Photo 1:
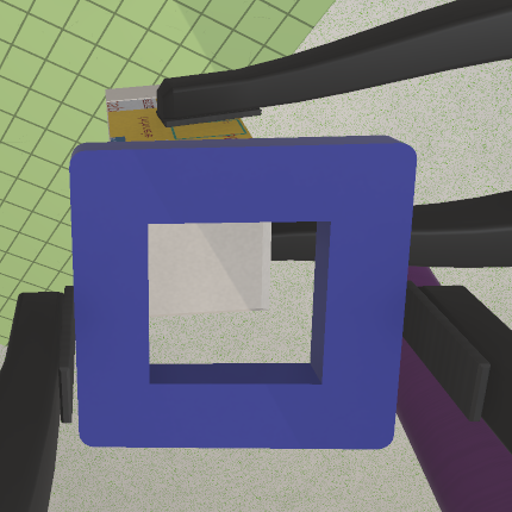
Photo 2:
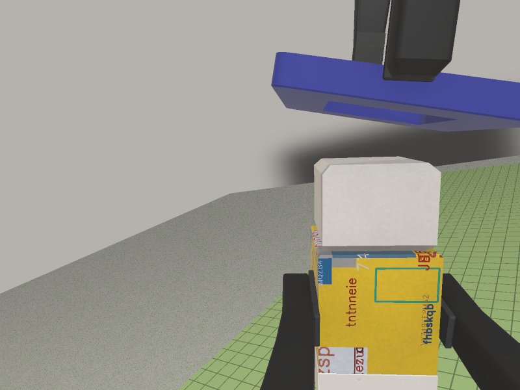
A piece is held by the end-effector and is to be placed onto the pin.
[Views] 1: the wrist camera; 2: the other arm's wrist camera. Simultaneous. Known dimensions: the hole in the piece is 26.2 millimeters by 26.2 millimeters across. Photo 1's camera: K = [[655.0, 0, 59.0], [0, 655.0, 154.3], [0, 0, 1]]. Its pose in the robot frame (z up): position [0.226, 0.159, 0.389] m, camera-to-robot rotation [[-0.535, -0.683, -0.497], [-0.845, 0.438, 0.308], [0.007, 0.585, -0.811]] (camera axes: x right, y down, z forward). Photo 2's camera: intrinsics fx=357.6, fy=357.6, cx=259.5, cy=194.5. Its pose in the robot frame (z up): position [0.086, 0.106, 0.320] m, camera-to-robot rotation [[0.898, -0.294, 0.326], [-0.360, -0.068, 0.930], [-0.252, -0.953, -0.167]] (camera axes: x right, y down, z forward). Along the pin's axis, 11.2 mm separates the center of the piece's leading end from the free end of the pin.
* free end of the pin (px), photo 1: (199, 261)
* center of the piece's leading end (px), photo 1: (229, 288)
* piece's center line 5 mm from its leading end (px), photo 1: (235, 302)
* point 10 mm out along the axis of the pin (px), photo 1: (209, 295)
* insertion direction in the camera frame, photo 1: [0.04, -0.40, 0.92]
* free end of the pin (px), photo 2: (368, 160)
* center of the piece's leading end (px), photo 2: (379, 114)
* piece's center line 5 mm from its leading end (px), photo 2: (384, 93)
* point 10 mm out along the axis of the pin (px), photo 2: (369, 120)
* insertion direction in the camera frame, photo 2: [0.03, 0.99, 0.17]
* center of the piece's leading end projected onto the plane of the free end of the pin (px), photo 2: (378, 161)
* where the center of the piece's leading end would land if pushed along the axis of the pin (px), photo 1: (216, 251)
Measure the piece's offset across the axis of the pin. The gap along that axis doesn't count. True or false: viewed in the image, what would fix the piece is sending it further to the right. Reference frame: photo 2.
False
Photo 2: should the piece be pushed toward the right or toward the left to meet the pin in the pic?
toward the left
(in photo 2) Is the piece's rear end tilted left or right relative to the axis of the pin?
right
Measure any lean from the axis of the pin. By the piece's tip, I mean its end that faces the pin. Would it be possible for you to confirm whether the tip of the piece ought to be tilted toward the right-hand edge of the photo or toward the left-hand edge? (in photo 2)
It ought to be tilted toward the right-hand edge.
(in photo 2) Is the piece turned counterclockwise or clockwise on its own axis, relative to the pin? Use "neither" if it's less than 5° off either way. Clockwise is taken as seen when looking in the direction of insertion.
neither
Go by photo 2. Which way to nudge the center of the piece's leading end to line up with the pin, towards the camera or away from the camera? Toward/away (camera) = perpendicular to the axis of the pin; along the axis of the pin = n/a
away
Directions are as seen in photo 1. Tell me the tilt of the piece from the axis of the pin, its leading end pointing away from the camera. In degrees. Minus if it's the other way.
10
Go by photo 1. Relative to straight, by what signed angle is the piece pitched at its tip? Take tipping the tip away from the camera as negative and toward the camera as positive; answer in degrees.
-10°
